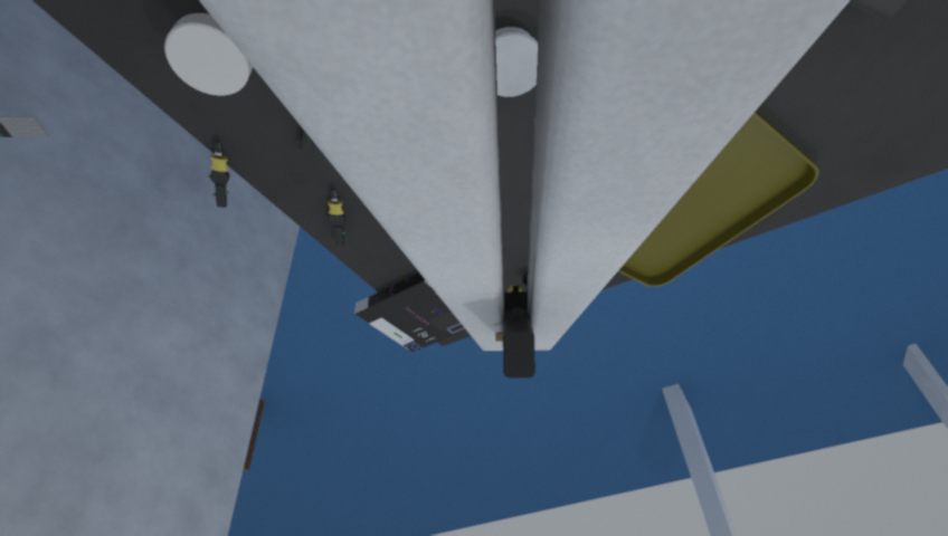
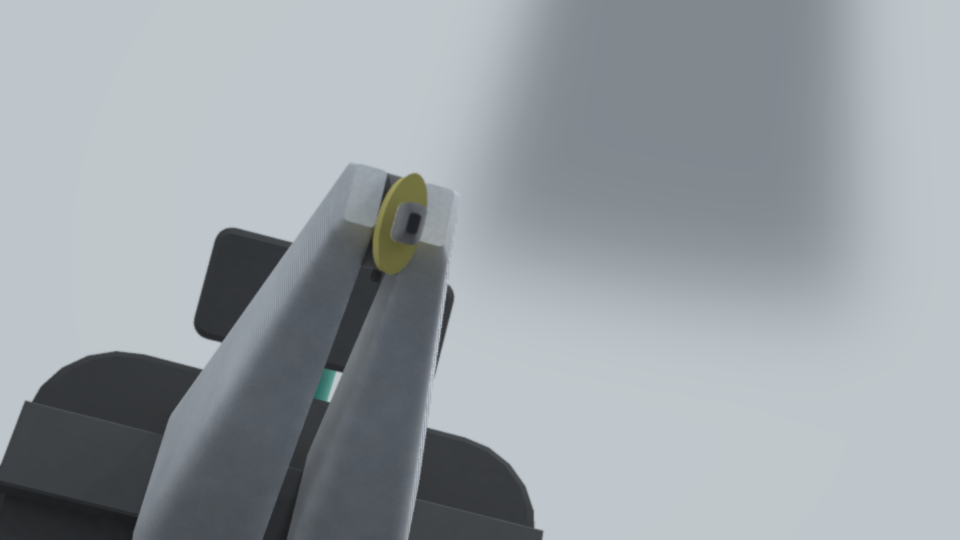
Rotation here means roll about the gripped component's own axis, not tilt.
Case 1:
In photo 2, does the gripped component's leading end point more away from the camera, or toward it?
Toward
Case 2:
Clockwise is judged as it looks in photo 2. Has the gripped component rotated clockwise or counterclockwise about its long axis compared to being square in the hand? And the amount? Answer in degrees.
0°
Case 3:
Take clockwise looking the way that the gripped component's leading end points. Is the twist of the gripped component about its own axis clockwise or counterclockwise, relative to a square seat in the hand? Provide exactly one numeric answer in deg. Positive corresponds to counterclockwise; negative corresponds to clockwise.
0
